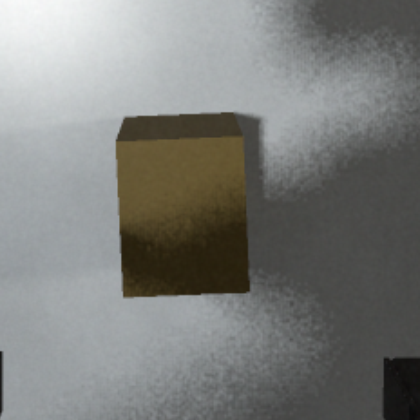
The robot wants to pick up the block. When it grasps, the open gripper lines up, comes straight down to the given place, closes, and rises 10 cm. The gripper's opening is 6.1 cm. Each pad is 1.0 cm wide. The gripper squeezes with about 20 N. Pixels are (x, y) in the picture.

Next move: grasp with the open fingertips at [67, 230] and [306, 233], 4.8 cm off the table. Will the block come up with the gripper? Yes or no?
No
